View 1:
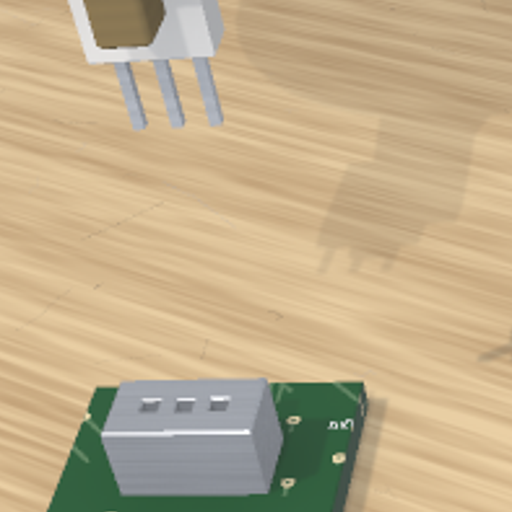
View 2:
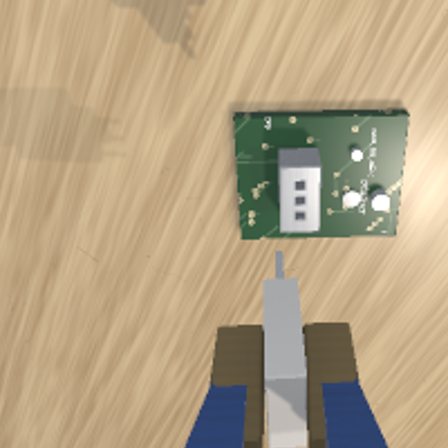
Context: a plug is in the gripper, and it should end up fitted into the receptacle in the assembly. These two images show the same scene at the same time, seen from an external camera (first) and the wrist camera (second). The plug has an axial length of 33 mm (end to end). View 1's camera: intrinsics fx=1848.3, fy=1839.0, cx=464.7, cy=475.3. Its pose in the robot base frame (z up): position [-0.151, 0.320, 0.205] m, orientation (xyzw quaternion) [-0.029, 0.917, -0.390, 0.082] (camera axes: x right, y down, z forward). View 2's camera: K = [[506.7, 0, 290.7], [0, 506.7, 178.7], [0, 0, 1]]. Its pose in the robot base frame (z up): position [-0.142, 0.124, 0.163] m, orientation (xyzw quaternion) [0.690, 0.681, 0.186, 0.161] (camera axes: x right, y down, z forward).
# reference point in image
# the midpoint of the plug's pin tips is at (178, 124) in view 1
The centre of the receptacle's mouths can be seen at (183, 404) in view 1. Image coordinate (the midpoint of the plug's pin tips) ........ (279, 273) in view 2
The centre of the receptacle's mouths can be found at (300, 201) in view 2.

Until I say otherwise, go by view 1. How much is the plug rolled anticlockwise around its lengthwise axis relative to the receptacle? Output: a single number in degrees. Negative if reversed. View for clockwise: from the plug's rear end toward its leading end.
1

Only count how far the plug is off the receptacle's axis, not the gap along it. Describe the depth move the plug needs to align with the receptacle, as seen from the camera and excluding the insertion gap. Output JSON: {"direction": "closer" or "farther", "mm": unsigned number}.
{"direction": "closer", "mm": 3}

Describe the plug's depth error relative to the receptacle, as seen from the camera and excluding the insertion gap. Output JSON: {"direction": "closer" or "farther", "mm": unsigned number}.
{"direction": "farther", "mm": 3}

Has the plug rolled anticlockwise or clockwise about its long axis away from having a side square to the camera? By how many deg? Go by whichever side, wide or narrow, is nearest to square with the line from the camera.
Clockwise, 21°

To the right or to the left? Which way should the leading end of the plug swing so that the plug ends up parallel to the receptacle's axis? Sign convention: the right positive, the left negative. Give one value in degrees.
0

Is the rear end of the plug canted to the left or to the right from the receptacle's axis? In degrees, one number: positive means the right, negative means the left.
0

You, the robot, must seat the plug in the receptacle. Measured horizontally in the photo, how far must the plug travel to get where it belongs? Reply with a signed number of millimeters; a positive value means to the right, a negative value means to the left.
-10 mm

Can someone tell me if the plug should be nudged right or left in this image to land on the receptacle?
It should be nudged left.
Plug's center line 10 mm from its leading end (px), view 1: (159, 57)
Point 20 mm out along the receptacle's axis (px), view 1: (149, 294)
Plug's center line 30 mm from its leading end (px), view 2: (285, 397)
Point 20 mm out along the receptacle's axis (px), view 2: (304, 241)
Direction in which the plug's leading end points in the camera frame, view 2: [-0.05, -0.47, 0.88]
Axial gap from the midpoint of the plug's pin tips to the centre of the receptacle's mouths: 42 mm
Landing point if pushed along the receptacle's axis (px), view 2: (276, 176)
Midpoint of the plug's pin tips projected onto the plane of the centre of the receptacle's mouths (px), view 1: (247, 373)
